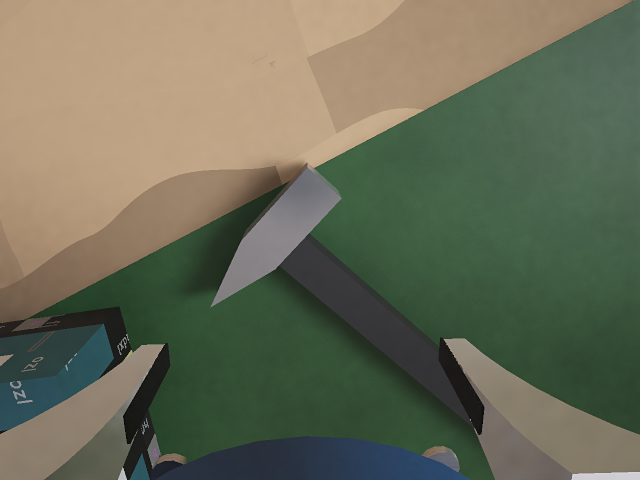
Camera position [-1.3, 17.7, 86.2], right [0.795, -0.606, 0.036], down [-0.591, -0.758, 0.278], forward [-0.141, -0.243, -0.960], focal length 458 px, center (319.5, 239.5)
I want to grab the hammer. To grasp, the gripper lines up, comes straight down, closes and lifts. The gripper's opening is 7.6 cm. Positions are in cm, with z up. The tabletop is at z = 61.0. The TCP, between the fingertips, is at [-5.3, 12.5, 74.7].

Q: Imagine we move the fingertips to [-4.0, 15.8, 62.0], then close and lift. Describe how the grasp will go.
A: It slips out as the fingers close.

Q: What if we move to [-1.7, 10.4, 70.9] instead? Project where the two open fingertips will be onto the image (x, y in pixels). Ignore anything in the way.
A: [313, 283] and [522, 280]

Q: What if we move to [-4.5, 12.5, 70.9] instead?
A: [215, 286] and [427, 283]

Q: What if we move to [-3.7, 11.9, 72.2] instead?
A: [239, 300] and [466, 296]

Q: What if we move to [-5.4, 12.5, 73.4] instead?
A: [178, 334] and [425, 329]
